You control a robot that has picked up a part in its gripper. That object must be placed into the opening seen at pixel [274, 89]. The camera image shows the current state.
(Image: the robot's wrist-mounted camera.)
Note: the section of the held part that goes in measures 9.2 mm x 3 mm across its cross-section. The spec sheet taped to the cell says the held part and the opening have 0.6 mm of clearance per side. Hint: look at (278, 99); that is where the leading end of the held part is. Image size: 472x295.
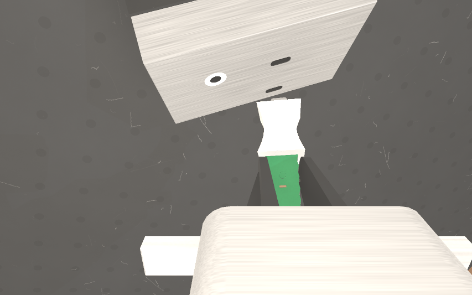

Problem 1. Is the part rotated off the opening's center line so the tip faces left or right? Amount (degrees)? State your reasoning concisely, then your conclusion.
Tip at (278, 99)
50 mm back along its center line: (283, 198)
If it were straight, that would be at (315, 195)
The difference has a component of 30.3 px left
At about 2.27 px/mm, that's 30.3 / 2.27 = 13.3 mm
Its tail end leans asin(13.3 / 50) = 15° that way, so its tip points right
=> 15° right

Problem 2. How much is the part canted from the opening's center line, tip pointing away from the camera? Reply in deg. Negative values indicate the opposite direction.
10

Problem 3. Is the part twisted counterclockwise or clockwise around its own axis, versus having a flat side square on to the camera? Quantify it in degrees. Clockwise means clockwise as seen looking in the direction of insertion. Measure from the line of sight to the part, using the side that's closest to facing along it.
1° counterclockwise

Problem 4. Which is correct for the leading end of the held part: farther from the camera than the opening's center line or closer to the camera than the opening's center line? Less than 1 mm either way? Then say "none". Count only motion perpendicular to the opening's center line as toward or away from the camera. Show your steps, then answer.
Tip at (278, 99), opening at (274, 89)
Gap along the axis ≈ 20.3 mm
Pushed straight in, it lands at (265, 64)
Its miss has a component of 26.1 px closer to the camera
Scale that way ≈ 0.81 px/mm
Offset = 26.1 / 0.81 = 32.2 mm
=> closer

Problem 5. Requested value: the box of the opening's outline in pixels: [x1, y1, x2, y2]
[265, 85, 282, 92]

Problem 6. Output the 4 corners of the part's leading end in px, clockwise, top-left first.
(271, 98), (286, 97), (286, 99), (271, 101)

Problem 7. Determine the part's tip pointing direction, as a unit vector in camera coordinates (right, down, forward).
[0.00, -0.94, 0.35]
